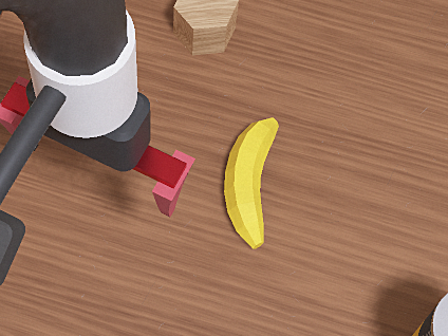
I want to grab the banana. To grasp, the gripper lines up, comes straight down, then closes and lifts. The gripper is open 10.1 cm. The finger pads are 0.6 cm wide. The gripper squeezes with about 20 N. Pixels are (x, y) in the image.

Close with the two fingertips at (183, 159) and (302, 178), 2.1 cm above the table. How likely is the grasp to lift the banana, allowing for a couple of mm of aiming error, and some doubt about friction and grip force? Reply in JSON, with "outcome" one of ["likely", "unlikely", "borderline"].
{"outcome": "borderline"}
